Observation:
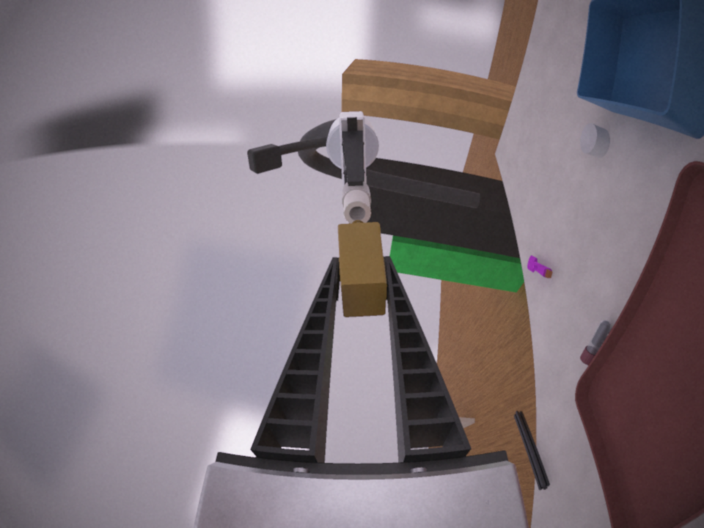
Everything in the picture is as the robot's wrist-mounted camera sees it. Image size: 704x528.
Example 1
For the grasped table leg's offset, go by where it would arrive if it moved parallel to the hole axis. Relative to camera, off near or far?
Far

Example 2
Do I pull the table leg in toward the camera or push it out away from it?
Pull it in toward the camera, 5 mm.

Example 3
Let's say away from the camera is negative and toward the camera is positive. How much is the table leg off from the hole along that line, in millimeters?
-5 mm
